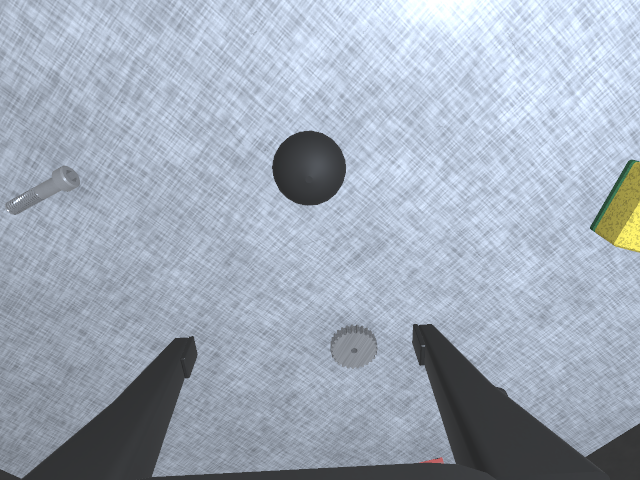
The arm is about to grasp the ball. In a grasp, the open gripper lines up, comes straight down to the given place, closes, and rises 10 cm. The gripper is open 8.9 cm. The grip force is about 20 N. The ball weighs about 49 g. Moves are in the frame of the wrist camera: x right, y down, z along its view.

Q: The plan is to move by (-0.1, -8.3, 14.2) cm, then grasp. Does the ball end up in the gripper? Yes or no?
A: Yes

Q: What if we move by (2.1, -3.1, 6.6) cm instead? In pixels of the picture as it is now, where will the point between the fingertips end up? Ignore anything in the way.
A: (345, 257)

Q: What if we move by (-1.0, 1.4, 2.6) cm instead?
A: (285, 355)

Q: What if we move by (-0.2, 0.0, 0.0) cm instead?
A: (299, 339)

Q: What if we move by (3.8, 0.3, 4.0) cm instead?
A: (383, 327)
